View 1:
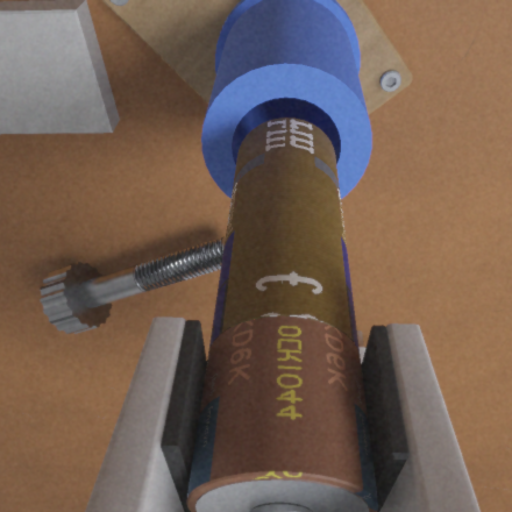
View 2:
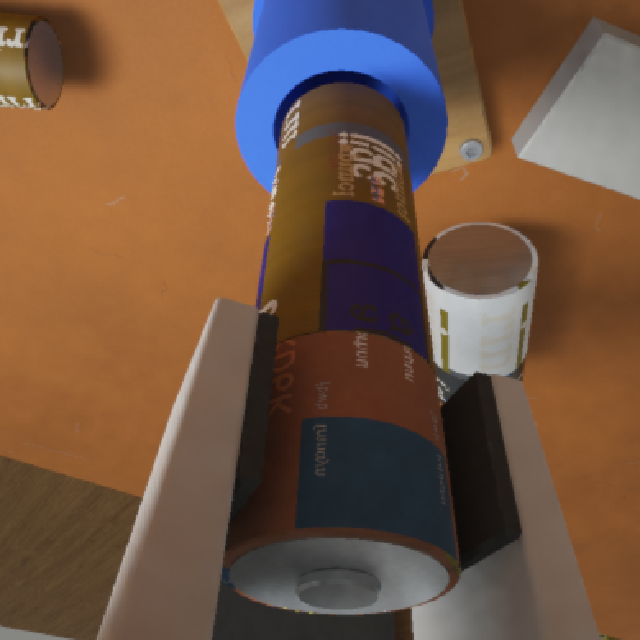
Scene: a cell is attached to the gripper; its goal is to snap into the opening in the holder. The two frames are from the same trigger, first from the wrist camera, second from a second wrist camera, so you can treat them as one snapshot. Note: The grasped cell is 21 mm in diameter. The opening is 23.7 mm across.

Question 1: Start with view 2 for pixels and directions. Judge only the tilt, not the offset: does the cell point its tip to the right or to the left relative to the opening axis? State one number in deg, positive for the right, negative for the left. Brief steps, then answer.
Tip at (342, 139)
50 mm back along its center line: (340, 387)
If it were straight, that would be at (339, 388)
The difference has a component of 0.7 px to the right
At about 9.09 px/mm, that's 0.7 / 9.09 = 0.1 mm
Its rear end leans asin(0.1 / 50) = 0° that way
Answer: 0
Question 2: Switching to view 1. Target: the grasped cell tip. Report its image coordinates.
(286, 163)
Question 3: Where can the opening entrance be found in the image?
(286, 150)
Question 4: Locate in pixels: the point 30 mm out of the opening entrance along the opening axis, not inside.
(285, 242)
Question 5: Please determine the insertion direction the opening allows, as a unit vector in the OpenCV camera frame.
[0.03, -0.72, 0.69]
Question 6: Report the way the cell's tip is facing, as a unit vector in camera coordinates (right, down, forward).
[0.03, -0.72, 0.69]
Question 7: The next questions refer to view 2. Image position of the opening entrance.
(341, 134)
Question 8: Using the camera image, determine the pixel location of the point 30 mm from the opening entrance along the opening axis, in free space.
(339, 252)
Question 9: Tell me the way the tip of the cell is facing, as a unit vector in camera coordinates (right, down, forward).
[0.03, -0.71, 0.70]
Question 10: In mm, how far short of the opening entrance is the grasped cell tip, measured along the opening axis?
3.2 mm
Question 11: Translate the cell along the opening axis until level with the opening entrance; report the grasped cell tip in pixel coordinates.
(343, 129)
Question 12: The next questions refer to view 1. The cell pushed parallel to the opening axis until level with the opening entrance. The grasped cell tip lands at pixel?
(286, 154)
